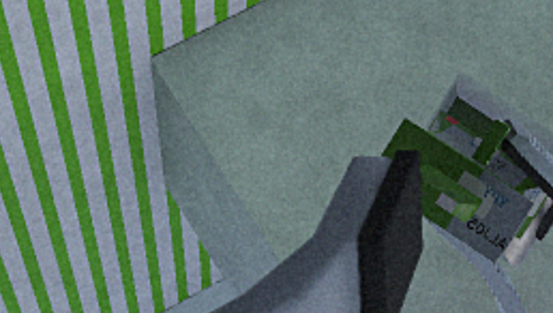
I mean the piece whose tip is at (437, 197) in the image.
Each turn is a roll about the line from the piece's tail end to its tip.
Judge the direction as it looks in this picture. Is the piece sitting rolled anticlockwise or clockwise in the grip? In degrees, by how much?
17.2° anticlockwise
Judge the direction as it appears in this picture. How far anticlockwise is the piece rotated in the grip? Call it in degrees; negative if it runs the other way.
17.2
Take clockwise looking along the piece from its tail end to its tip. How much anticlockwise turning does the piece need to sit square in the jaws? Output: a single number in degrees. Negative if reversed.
17.2
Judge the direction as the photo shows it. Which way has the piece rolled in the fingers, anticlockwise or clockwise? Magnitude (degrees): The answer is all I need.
17.2° anticlockwise
